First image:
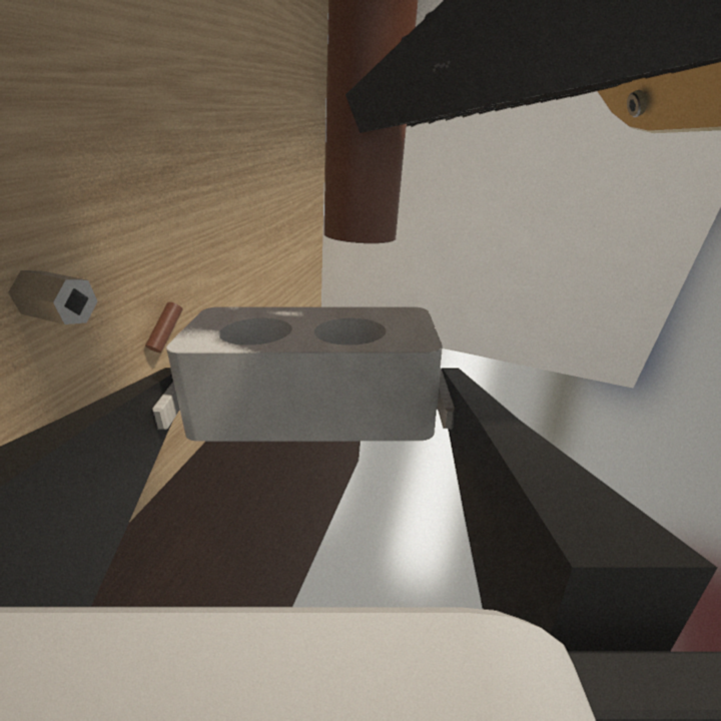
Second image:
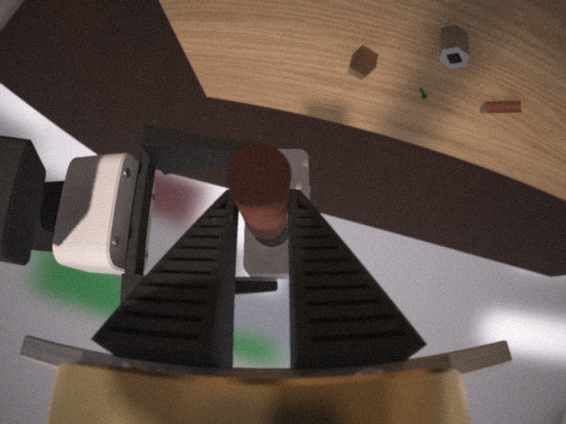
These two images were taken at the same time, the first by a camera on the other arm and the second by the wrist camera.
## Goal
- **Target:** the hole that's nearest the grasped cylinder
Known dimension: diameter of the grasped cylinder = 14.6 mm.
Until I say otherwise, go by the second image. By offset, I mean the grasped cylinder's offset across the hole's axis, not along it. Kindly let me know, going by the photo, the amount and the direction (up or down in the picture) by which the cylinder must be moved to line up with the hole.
Up, 2.3 mm
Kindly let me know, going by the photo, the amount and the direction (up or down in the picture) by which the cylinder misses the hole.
Down, 2.3 mm
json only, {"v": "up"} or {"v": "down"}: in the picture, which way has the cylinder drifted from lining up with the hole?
{"v": "down"}
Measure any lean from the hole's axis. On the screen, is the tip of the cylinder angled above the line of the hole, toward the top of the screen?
Yes
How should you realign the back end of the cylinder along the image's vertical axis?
Tilt it up
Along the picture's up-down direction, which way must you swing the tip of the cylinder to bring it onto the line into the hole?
Downward
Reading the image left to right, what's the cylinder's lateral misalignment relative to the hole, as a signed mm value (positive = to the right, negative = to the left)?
-1.8 mm
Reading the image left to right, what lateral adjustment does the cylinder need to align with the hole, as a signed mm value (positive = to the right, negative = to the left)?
+1.8 mm
